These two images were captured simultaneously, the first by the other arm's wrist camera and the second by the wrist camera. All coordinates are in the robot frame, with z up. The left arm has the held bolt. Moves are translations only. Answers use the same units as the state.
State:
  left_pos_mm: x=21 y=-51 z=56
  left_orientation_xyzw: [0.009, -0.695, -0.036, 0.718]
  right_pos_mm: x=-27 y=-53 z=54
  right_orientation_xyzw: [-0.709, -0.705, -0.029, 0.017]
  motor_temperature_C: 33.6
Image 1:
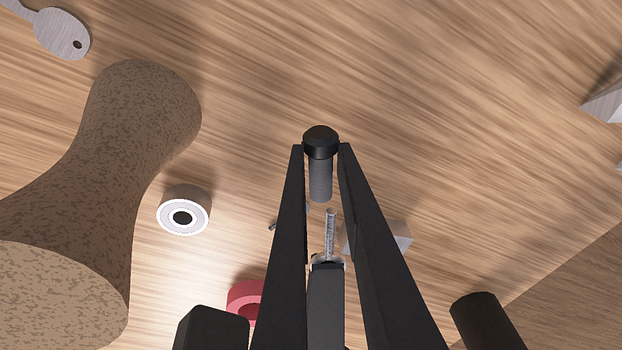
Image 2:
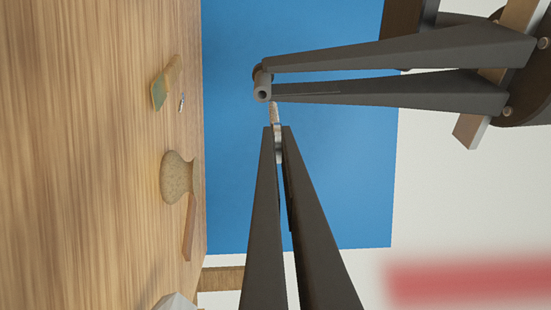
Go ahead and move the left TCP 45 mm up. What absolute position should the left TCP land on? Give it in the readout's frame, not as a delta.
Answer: x=21 y=-51 z=101
